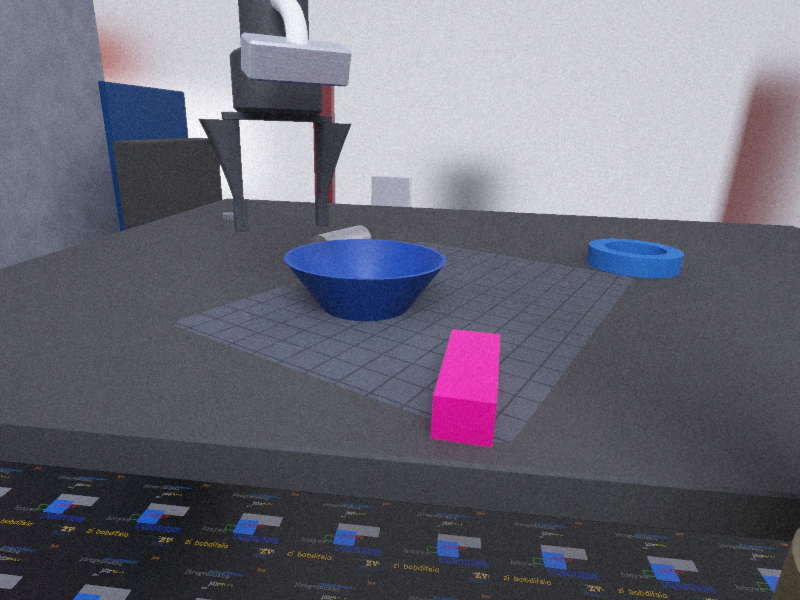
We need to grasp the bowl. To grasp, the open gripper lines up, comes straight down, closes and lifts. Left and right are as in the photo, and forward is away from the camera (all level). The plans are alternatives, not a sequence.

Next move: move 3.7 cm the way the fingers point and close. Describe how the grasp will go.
It swings in the fingers, since they grip too far from its center of mass.

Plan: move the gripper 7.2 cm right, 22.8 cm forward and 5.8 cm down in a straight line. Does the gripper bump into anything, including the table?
Yes.
